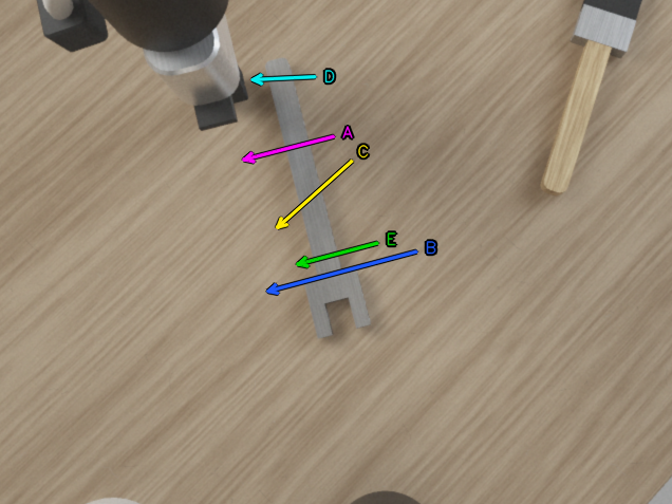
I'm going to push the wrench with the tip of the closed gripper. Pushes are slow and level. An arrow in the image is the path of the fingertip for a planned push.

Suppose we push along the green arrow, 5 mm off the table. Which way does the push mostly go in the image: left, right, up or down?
left

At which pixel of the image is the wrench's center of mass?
(312, 205)

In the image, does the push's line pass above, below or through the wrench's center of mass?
Below it

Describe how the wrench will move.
It slides, and turns clockwise by about 20° (seen from above).
